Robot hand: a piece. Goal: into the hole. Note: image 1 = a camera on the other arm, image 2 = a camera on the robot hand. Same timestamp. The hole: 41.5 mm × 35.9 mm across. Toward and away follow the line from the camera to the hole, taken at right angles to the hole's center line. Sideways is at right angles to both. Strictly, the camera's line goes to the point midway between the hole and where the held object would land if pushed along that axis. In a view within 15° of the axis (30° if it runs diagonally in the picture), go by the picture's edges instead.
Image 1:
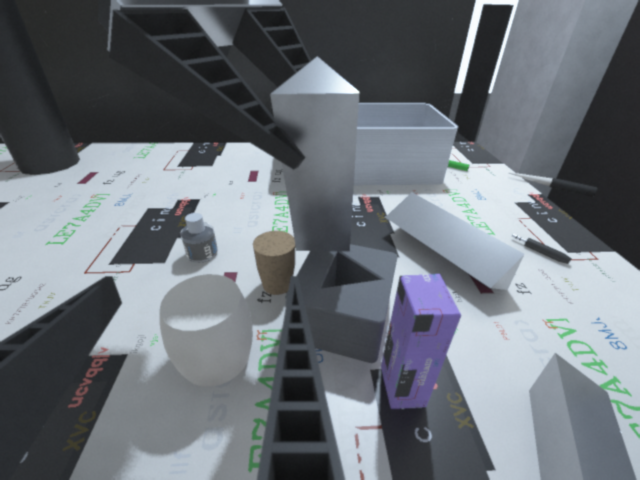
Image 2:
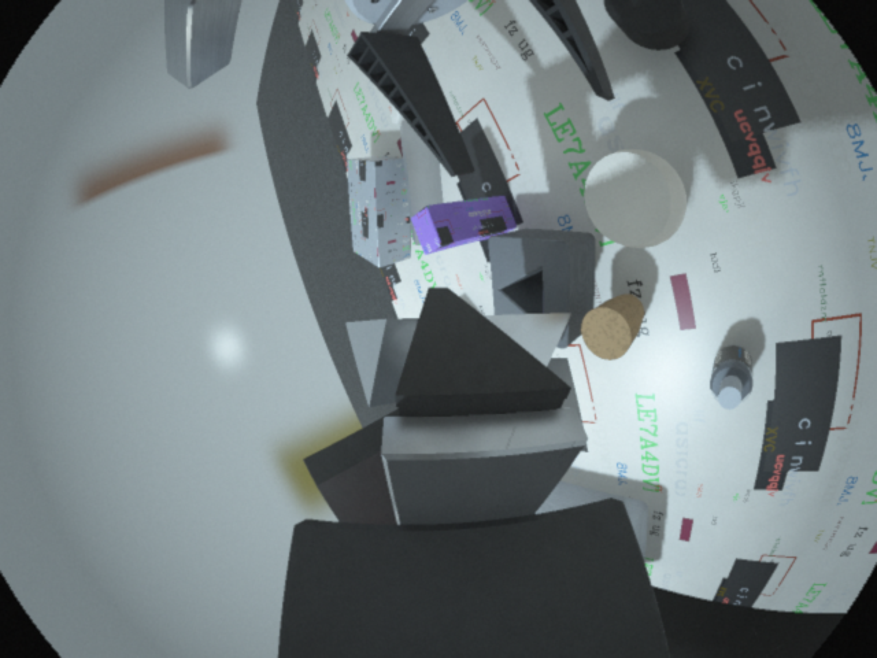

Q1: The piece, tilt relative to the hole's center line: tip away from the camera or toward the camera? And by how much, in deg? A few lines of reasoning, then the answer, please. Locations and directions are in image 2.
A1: If it were straight, the piece would be seen about 41° from end-on
It's seen about 33° from end-on
Its rear end leans 41 - 33 = 8° toward the camera, so its tip points away from the camera
Final answer: Away, 8°
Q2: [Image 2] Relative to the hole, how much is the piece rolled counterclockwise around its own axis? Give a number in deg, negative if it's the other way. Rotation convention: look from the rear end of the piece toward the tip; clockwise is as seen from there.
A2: -15
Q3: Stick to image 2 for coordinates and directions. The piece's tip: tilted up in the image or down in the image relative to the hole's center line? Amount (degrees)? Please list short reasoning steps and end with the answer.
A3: Tip at x=545, y=332
50 mm back along its center line: x=489, y=338
If it were straight, that would be at x=491, y=368
The difference has a component of 27.3 px up in the image
At about 2.02 px/mm, that's 27.3 / 2.02 = 13.5 mm
Its rear end leans asin(13.5 / 50) = 16° that way, so its tip points down in the image
Final answer: Down, 16°
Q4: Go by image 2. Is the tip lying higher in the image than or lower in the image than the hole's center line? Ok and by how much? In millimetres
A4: Lower, 25.6 mm
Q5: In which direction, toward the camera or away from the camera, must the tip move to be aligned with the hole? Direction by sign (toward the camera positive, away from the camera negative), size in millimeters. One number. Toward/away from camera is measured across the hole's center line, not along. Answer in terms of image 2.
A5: -8.0
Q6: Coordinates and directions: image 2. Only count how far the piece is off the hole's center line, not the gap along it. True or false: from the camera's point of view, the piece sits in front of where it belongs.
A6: True
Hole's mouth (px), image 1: x=346, y=271
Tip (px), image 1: x=323, y=238
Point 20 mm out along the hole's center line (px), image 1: x=348, y=247
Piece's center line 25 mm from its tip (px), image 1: x=322, y=215
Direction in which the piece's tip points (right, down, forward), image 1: [0.04, 0.60, 0.80]
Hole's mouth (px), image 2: x=527, y=295
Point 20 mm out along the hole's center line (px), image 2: x=508, y=305
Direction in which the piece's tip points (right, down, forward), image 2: [0.80, -0.05, 0.60]
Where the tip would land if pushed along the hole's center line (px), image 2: x=555, y=325
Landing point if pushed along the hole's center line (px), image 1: x=322, y=251
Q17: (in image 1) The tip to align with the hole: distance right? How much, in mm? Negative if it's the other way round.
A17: 17.3
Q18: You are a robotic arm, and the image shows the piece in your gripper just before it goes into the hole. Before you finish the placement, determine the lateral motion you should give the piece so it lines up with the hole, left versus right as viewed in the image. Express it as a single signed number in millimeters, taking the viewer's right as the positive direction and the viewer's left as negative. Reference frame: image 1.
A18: +17.3 mm
